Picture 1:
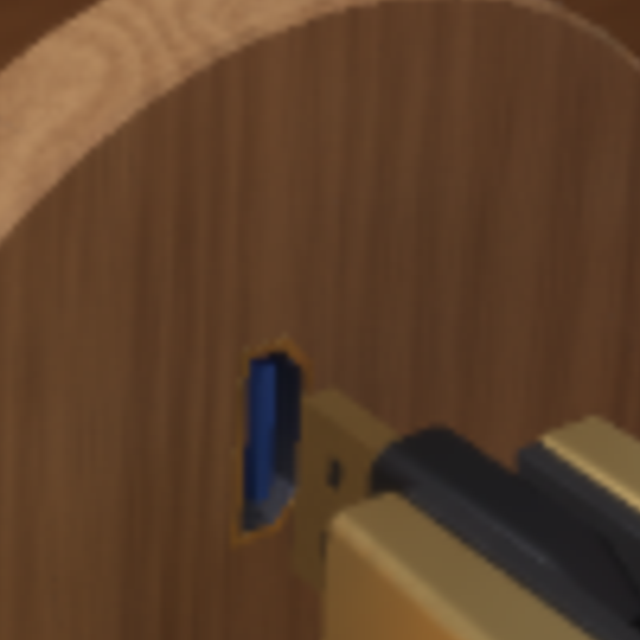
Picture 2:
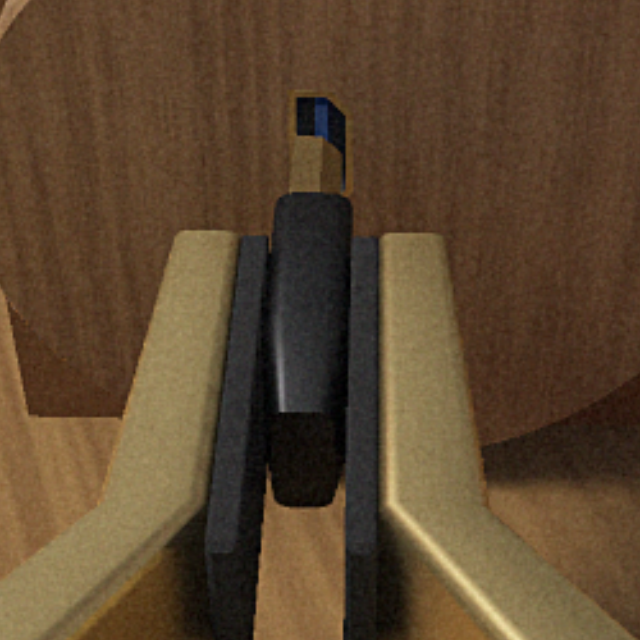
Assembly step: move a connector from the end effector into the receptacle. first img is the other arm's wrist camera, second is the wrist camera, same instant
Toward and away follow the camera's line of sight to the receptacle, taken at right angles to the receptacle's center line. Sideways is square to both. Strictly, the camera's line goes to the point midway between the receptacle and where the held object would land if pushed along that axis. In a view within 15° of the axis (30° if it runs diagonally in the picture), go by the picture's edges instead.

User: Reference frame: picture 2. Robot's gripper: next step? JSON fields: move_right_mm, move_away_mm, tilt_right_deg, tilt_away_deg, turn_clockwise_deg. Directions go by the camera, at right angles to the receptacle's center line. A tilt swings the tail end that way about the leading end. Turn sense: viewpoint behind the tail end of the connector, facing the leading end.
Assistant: {"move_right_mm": 0.0, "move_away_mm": 0.0, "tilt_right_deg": 0, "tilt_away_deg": 0, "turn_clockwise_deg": 0}
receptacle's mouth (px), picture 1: [272, 438]
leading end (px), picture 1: [320, 474]
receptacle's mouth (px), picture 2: [321, 152]
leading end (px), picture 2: [318, 189]
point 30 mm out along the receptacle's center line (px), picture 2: [304, 391]
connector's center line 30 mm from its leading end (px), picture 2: [303, 448]
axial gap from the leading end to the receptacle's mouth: 5.5 mm
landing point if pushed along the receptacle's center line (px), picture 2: [321, 152]
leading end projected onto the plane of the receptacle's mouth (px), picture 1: [272, 438]
